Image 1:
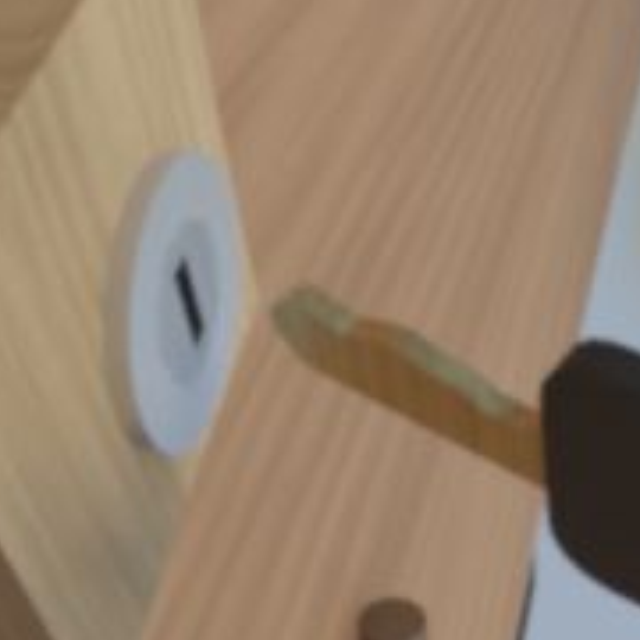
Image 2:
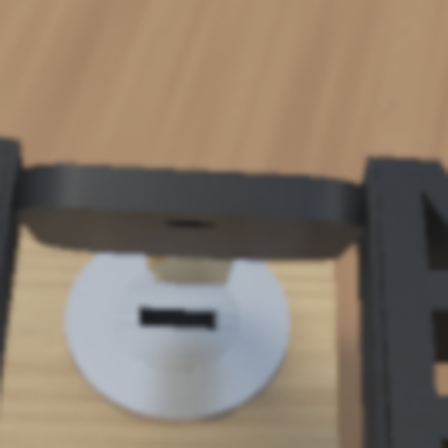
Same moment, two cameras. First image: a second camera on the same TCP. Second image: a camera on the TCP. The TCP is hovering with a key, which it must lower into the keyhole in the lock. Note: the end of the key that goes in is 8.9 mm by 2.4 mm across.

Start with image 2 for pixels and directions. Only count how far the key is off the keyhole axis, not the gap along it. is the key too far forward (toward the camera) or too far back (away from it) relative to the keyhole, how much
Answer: too far back, 1.1 mm

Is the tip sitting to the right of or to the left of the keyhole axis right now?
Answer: Right

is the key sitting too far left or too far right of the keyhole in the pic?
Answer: too far right

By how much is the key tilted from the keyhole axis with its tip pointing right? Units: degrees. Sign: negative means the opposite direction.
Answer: 0

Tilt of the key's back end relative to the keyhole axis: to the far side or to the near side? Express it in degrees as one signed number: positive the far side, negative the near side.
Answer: -26

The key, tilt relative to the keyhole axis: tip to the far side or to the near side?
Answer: Far side

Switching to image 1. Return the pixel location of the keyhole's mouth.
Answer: (189, 302)

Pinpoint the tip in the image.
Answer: (280, 308)

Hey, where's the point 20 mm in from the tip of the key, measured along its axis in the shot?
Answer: (461, 401)

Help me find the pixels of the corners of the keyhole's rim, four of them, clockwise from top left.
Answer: (183, 252), (204, 327), (195, 351), (173, 276)

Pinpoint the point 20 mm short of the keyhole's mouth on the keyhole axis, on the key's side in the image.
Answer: (406, 320)

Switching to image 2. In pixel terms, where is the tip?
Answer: (188, 275)

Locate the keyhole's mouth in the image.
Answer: (177, 318)

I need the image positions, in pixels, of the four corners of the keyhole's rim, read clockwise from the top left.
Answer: (138, 306), (217, 310), (216, 330), (137, 326)

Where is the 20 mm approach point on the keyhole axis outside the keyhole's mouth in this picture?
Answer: (181, 225)

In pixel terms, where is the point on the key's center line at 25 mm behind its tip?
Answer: (189, 247)

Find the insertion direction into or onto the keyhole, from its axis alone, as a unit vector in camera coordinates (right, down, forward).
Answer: [-0.06, 0.67, 0.74]

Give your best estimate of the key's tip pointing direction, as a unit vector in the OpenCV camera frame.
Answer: [-0.04, 0.29, 0.96]

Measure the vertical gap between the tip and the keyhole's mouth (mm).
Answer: 8.1 mm

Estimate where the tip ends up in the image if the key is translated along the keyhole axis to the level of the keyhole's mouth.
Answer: (186, 310)

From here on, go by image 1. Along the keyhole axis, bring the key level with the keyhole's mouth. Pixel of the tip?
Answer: (195, 301)
